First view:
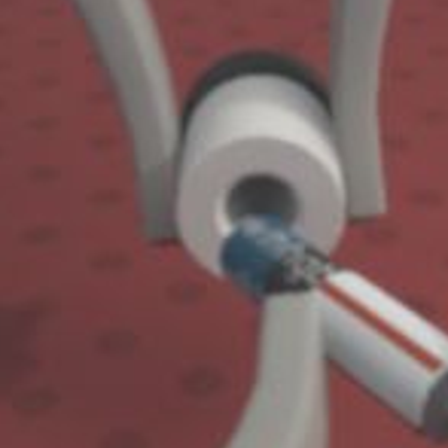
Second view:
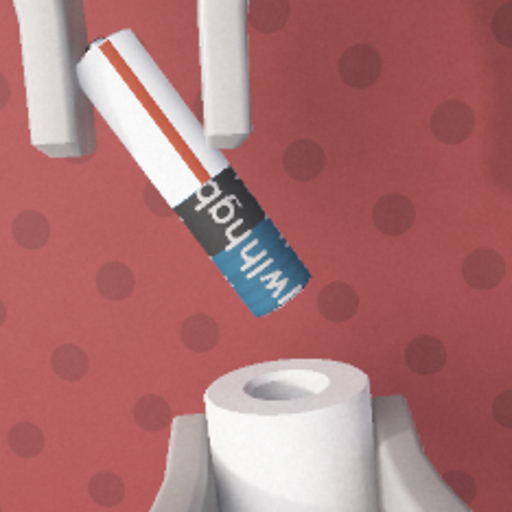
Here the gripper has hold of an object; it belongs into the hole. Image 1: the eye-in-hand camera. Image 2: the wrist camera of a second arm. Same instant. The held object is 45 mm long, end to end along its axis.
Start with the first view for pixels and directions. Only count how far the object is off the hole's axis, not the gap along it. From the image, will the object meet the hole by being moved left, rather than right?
No
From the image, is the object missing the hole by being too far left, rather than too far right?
Yes
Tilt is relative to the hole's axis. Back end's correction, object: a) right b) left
b
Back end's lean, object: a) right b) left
a
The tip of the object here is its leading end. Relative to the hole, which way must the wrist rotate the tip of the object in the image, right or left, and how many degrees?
Right, 31 degrees
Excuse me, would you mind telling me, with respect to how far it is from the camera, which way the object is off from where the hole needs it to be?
Too near the camera
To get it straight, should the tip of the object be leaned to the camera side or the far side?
Lean it 2° to the camera side.
